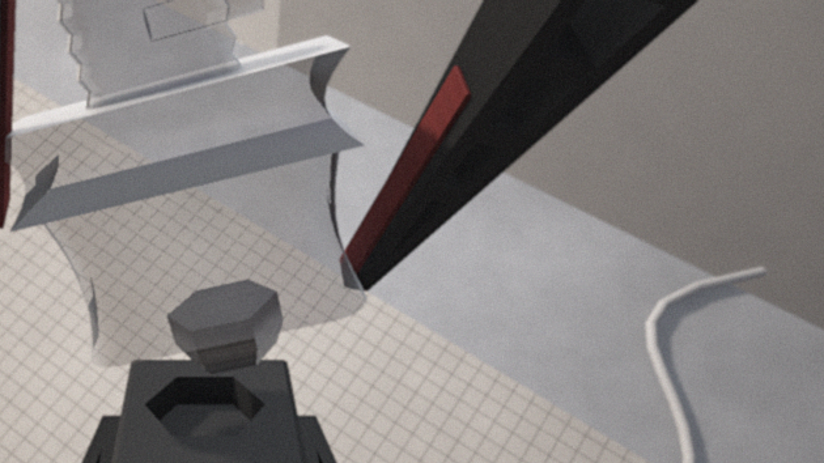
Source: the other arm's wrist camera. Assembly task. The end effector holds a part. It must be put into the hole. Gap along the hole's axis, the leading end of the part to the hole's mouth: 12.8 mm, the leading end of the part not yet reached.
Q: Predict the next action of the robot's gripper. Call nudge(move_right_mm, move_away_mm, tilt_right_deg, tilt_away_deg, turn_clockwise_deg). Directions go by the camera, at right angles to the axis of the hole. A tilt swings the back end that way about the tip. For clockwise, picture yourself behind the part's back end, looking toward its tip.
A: nudge(-5.7, 0.5, 14, -2, -2)
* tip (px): (233,351)
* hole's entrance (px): (204,404)
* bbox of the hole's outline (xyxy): [147, 376, 262, 435]
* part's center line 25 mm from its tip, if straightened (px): (236,227)
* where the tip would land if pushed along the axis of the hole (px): (232,406)
